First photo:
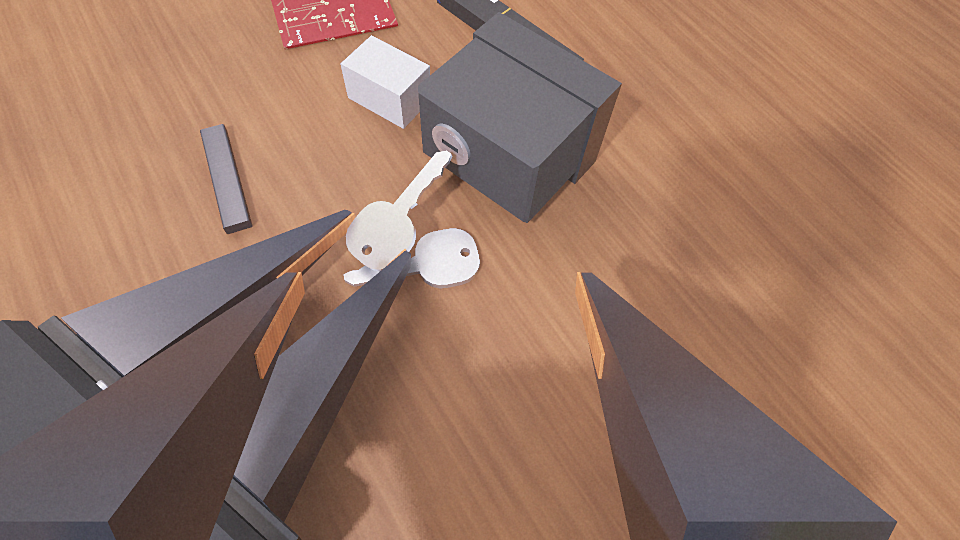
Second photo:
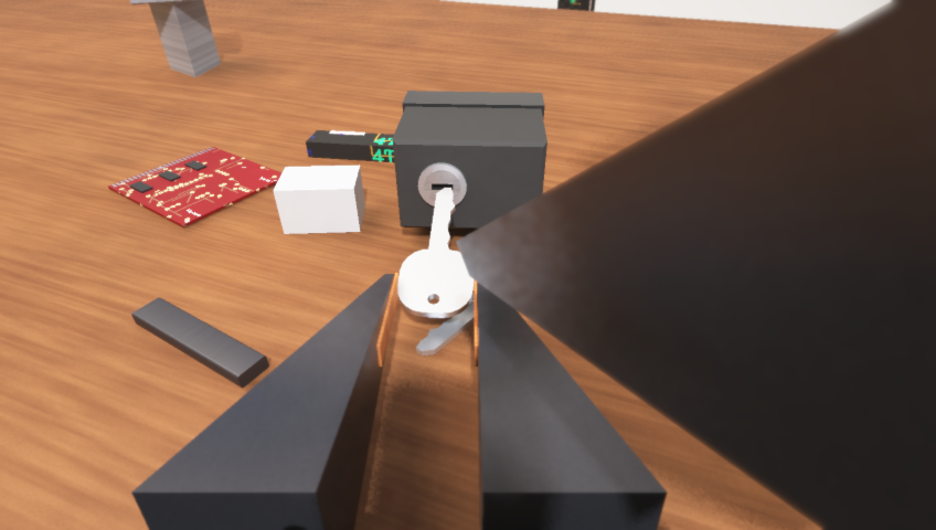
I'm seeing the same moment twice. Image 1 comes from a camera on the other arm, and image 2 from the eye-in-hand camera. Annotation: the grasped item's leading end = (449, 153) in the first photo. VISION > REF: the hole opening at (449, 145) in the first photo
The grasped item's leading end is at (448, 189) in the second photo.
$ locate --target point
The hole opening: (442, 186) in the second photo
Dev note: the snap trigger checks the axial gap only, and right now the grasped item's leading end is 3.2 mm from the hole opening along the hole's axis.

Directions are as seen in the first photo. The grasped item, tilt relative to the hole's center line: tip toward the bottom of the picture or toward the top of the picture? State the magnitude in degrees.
7° up
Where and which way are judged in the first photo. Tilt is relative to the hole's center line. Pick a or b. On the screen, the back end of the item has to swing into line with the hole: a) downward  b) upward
b
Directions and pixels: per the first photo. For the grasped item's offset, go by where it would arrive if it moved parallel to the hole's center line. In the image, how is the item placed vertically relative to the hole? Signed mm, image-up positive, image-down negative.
-1.9 mm
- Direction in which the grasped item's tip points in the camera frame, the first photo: [0.63, -0.77, 0.06]
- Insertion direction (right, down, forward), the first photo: [0.63, -0.68, 0.38]
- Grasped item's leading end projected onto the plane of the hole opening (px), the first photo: (454, 148)
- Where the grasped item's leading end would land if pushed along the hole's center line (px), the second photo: (448, 185)
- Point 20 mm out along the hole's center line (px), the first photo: (414, 178)
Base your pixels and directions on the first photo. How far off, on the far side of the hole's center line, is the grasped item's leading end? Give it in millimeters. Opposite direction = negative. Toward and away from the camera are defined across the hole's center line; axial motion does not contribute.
-1.6
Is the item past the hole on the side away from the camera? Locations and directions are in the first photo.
No
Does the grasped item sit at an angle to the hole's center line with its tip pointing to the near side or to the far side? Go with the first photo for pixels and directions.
Near side
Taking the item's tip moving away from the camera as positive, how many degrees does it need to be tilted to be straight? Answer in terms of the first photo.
18°
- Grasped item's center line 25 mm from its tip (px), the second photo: (441, 244)
